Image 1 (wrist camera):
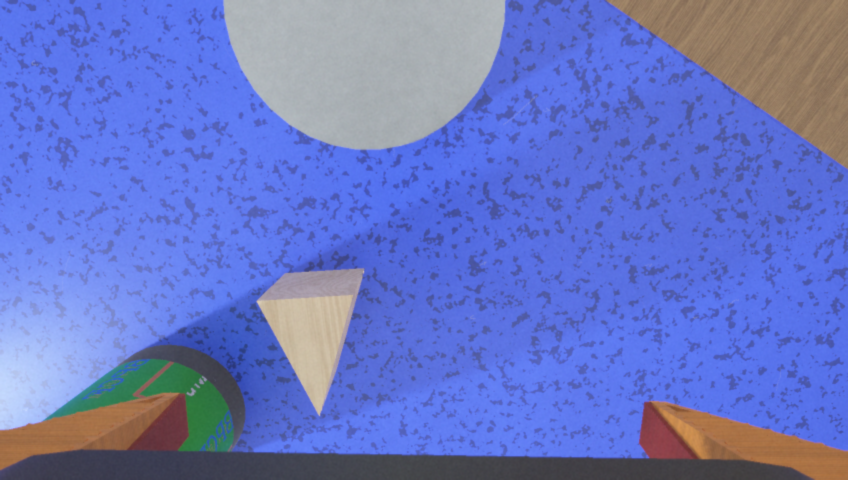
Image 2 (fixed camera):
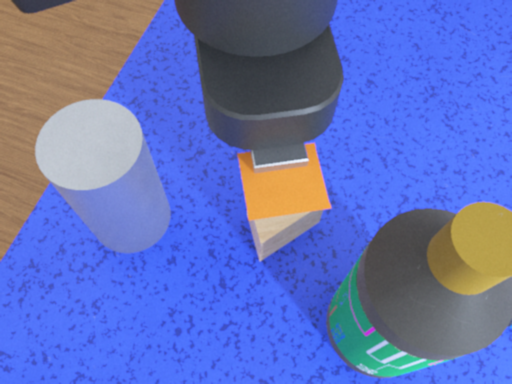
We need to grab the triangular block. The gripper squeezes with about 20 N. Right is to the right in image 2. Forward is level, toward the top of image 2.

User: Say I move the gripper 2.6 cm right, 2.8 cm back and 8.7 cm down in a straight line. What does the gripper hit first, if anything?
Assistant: The bottle
